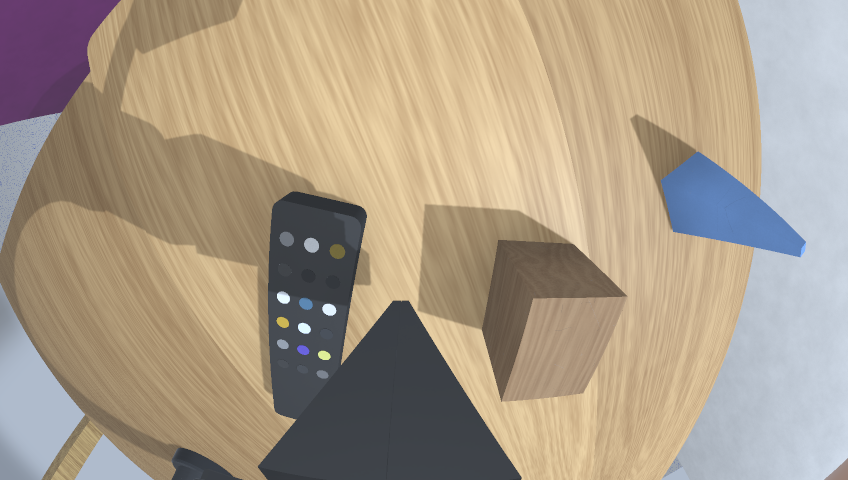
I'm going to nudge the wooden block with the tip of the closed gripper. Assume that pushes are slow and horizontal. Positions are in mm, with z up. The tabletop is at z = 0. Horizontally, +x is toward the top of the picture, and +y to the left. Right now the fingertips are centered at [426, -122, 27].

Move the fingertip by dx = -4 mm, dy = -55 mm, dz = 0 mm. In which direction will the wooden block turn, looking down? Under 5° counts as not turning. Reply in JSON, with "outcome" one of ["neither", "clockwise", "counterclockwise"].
{"outcome": "neither"}
